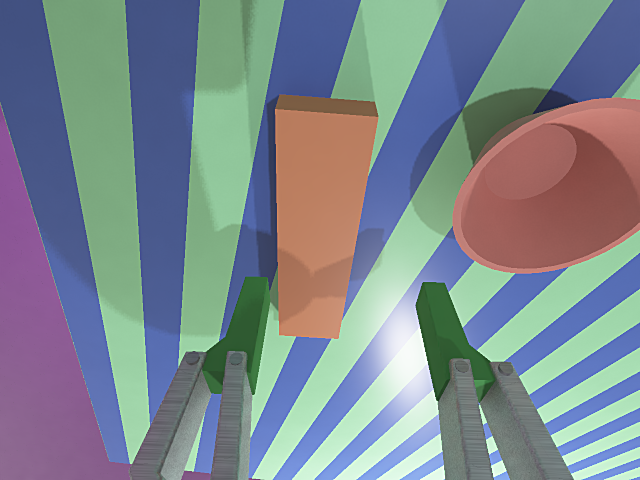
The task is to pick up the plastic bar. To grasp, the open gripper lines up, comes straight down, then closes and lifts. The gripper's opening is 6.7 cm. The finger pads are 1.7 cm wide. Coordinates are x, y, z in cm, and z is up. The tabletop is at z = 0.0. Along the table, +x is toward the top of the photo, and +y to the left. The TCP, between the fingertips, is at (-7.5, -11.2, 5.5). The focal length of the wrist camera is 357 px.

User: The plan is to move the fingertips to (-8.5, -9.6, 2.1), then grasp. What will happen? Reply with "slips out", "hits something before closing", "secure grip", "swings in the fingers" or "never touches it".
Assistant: never touches it

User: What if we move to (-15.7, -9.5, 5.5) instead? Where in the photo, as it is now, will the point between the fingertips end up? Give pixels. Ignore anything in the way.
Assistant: (310, 380)

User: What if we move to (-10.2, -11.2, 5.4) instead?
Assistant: (341, 325)

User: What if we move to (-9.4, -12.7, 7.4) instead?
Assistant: (378, 354)
